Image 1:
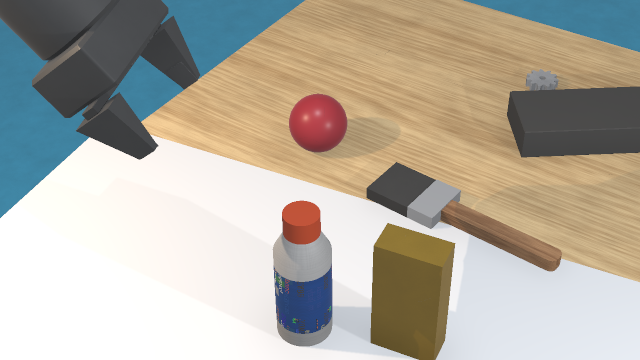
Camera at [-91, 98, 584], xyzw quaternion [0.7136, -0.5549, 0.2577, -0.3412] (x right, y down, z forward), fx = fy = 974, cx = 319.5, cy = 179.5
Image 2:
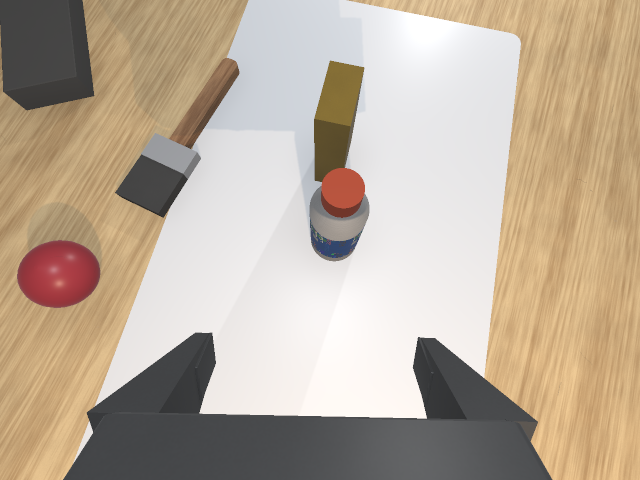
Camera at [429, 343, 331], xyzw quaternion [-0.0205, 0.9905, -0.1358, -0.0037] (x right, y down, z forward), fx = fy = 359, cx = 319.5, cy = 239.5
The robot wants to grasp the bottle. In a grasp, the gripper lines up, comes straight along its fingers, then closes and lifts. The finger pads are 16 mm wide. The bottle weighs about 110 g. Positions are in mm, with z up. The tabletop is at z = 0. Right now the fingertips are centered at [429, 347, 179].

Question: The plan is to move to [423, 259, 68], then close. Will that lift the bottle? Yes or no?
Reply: Yes

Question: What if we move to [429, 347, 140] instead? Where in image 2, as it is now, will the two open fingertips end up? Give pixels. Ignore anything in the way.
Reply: [235, 346] and [394, 349]

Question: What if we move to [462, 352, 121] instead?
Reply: [183, 352] and [329, 355]
